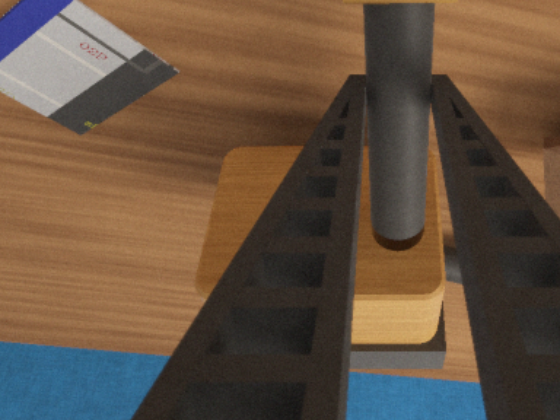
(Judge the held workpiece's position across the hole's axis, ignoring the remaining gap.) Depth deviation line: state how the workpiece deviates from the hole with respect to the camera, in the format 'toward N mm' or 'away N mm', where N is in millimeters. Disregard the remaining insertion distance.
toward 1.0 mm

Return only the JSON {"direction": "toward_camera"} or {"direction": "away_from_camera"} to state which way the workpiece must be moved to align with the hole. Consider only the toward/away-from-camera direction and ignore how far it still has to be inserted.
{"direction": "away_from_camera"}

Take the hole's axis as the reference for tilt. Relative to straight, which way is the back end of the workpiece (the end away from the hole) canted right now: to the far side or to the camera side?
Far side

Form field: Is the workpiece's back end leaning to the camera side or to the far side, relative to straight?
The back end leans 12° to the far side.
